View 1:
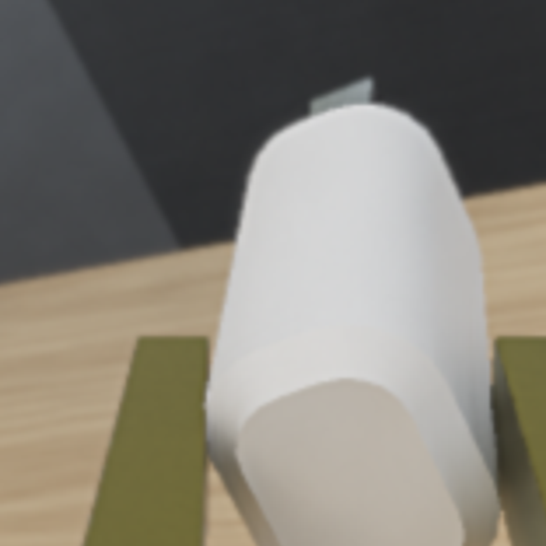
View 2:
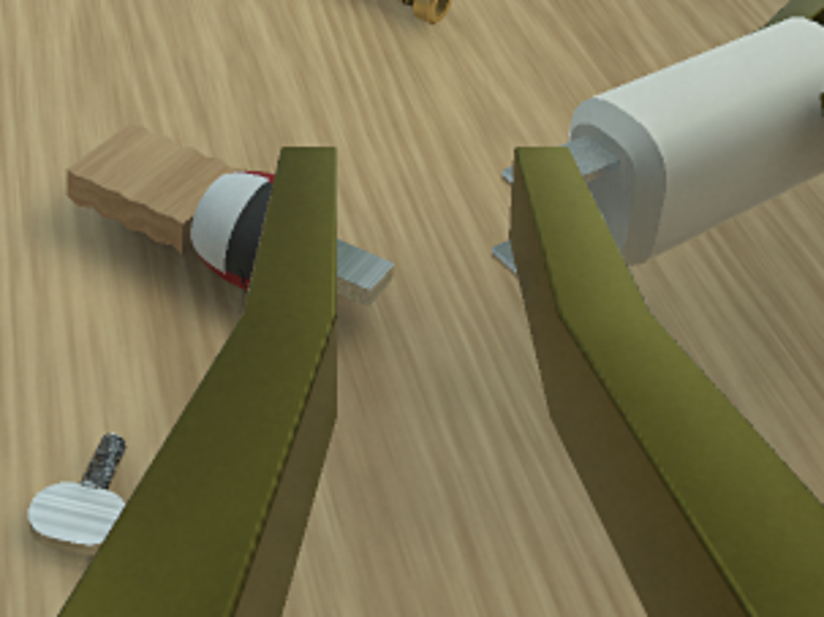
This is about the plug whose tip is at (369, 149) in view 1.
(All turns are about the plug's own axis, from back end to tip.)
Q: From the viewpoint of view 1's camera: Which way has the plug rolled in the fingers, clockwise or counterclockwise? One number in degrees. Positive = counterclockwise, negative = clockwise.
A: 25
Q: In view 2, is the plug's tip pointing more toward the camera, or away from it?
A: Toward
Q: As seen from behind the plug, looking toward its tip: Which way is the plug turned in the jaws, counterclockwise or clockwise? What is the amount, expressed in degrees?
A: Counterclockwise, 25°
